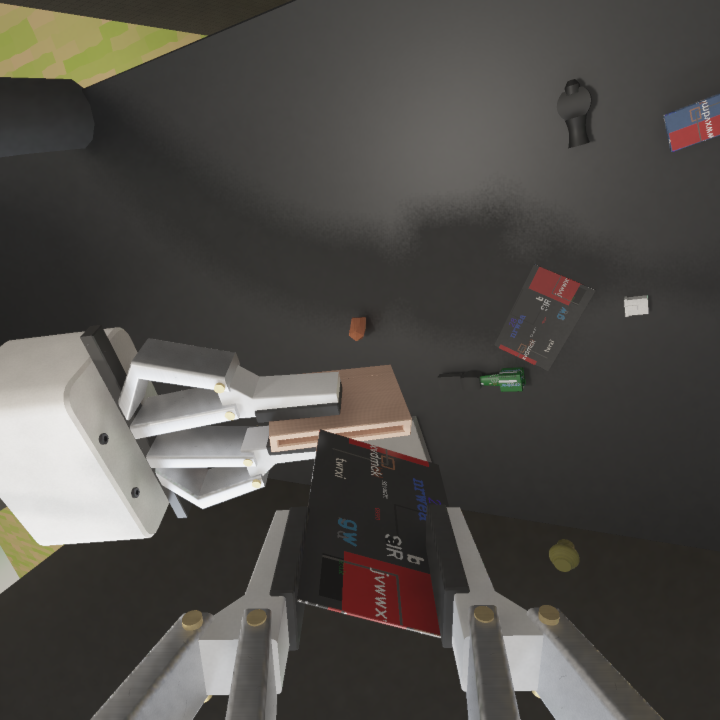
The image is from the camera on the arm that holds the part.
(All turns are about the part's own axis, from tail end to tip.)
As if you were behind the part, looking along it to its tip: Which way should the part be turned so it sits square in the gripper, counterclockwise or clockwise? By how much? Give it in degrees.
Counterclockwise, 21°
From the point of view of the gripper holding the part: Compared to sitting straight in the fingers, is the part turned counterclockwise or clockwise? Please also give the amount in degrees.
Clockwise, 21°
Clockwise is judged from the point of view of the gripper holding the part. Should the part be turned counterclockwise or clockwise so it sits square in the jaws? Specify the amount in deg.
Counterclockwise, 21°
